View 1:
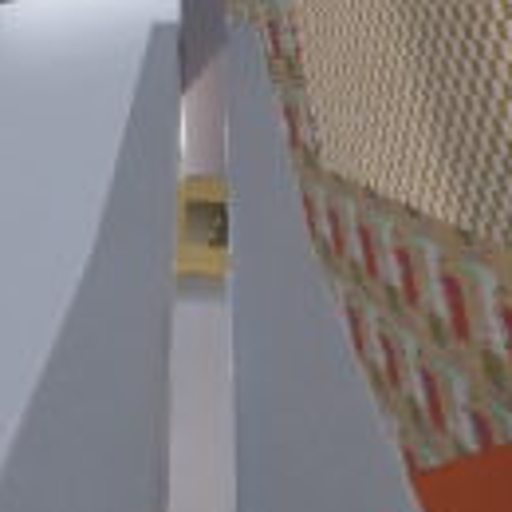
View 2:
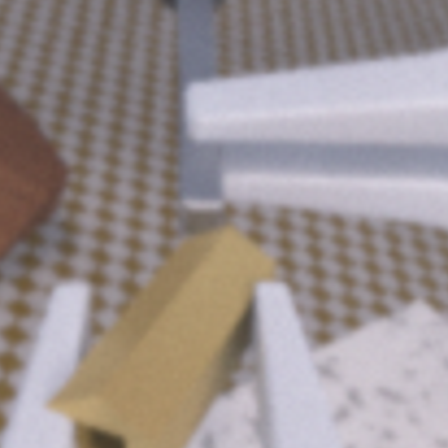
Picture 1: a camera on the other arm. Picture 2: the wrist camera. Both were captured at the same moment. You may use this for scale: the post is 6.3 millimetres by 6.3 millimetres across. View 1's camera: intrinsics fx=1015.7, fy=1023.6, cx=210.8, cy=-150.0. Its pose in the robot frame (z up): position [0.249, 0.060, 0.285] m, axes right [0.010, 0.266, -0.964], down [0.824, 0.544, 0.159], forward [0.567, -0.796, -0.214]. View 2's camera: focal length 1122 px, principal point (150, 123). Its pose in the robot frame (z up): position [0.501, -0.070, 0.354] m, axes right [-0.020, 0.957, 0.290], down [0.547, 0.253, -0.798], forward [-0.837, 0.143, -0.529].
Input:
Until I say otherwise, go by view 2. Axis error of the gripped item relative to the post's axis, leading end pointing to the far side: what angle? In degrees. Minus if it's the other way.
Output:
9

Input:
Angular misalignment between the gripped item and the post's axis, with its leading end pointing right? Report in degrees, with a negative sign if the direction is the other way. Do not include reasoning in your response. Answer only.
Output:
23

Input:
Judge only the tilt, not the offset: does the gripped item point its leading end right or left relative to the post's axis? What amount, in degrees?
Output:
23° right

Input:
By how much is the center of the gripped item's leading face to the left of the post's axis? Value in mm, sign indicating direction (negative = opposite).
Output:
-3.4

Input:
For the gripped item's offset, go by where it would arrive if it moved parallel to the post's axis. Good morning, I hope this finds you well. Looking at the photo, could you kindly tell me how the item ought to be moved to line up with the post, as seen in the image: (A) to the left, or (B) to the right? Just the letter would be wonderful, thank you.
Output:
A

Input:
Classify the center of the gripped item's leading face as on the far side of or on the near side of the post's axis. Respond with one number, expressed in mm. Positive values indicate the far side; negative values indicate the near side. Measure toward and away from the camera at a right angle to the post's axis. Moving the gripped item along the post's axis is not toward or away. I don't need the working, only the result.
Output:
0.6
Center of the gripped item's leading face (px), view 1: (206, 224)
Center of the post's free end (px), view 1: (204, 159)
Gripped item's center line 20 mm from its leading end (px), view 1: (194, 248)
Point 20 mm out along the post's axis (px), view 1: (205, 241)
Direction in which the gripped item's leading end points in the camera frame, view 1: [0.10, -0.52, -0.85]
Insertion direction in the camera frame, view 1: [0.00, -0.83, -0.56]
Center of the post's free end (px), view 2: (201, 222)
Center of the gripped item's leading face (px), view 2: (229, 273)
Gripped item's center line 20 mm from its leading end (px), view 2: (168, 356)
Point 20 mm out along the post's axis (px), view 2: (205, 317)
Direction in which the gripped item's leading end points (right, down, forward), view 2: [0.42, -0.39, 0.82]
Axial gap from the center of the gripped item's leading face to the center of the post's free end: 10.7 mm
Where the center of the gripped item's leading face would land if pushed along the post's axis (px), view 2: (225, 224)
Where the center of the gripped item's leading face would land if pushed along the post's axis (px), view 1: (206, 178)
